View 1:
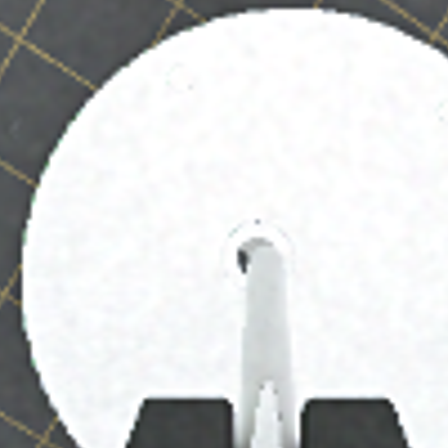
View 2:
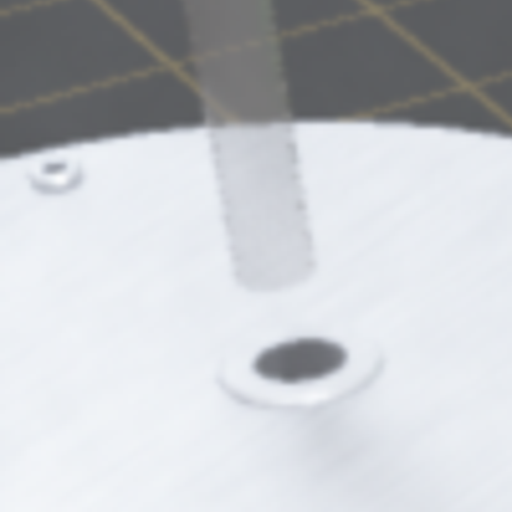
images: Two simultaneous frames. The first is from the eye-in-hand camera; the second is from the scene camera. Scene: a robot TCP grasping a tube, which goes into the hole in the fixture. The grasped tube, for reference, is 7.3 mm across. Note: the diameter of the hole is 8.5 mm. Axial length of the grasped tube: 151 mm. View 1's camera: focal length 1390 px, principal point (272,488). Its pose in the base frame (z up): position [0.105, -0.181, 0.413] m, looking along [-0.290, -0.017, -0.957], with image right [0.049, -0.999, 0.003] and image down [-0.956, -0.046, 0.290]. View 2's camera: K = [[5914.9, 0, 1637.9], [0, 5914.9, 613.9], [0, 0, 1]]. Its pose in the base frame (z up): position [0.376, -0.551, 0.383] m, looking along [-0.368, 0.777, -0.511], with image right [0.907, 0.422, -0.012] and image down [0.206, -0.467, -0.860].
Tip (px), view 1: (266,264)
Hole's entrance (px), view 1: (257,258)
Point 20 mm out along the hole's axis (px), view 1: (257,272)
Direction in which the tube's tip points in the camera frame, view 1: [-0.01, -0.32, 0.95]
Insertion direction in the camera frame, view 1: [0.00, -0.29, 0.96]
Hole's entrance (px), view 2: (300,360)
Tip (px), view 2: (276,273)
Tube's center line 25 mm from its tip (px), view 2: (229,14)
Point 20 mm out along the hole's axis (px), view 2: (271,159)
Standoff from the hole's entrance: 9.6 mm
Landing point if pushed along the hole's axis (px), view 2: (290,369)
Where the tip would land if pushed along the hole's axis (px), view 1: (266,258)

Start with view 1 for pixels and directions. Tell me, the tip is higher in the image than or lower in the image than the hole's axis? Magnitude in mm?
0.0 mm

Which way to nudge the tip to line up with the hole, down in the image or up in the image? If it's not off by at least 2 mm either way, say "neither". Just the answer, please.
neither

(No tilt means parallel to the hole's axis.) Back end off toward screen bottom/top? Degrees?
Toward screen bottom, 2°

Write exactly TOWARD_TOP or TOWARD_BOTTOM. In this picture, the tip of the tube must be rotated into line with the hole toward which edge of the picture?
TOWARD_BOTTOM
